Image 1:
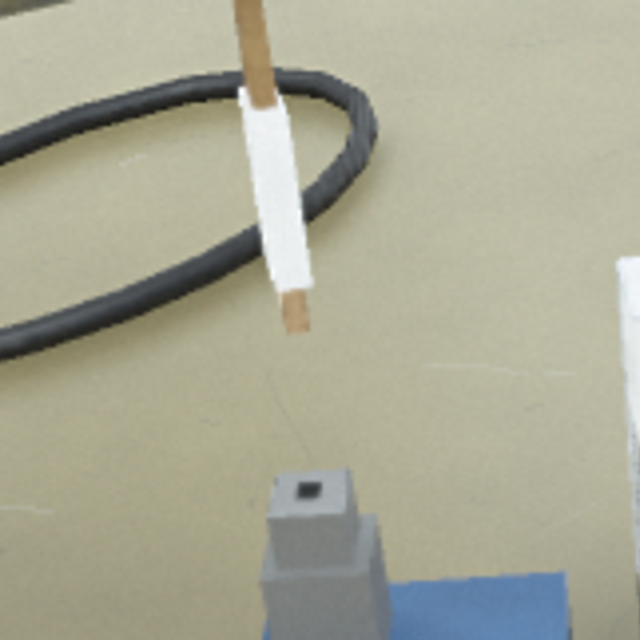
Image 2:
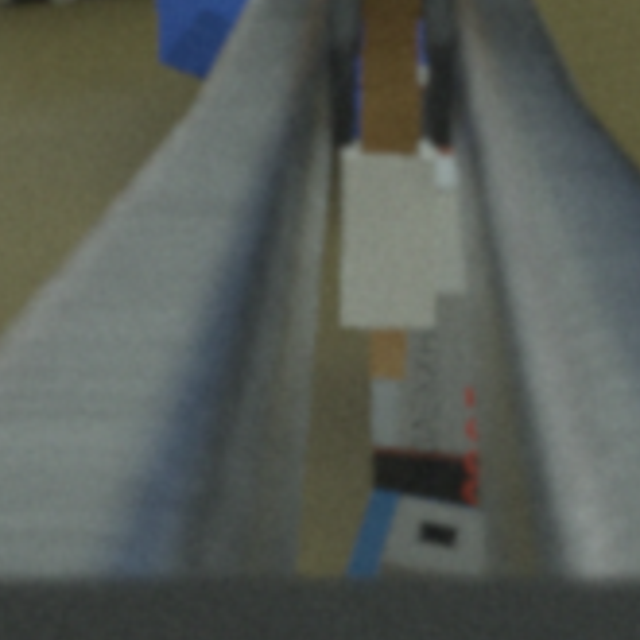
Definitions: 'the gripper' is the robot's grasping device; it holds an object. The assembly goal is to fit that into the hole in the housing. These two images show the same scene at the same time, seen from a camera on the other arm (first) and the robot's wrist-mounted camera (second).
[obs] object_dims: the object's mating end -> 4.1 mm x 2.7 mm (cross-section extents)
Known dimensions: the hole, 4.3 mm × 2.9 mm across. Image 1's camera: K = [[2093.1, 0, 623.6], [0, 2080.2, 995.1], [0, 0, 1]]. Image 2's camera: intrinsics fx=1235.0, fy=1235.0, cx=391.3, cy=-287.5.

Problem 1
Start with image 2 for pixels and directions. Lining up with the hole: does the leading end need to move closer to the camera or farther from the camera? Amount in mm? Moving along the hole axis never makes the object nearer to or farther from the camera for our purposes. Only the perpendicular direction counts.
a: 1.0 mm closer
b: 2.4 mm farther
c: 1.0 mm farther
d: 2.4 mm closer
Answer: d
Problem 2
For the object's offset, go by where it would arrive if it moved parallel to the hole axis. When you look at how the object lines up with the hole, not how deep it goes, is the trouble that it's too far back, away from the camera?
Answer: Yes
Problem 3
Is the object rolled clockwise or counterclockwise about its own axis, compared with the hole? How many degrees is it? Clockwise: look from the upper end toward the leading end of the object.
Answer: Hard to tell from this view: somewhere between 7 degrees counterclockwise and 36 degrees counterclockwise. A closer look or another angle would help.
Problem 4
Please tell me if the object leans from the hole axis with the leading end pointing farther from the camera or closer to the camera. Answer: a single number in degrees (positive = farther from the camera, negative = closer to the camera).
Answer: -1
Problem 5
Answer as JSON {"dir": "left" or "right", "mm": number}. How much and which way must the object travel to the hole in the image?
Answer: {"dir": "right", "mm": 5.7}
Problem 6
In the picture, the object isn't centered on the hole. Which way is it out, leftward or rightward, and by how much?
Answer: Leftward, 5.7 mm
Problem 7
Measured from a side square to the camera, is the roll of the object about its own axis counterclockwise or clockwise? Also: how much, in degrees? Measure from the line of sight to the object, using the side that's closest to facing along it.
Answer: Unclear from this view: somewhere between 26 degrees clockwise and 6 degrees counterclockwise. A closer look or another angle would help.
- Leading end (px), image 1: (297, 326)
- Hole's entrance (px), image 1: (308, 490)
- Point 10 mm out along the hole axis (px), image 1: (294, 415)
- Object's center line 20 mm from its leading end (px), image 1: (271, 157)
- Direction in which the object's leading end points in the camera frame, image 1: [0.04, 0.74, 0.67]
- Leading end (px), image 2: (387, 371)
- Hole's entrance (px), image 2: (437, 534)
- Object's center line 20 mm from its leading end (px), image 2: (389, 203)
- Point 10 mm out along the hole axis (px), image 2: (438, 454)
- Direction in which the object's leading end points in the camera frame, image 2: [-0.01, 0.99, 0.13]
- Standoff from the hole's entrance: 18.2 mm
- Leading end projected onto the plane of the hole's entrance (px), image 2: (387, 516)
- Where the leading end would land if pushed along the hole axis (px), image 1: (322, 466)
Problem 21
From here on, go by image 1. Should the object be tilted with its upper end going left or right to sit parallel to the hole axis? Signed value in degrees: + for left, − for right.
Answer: +1
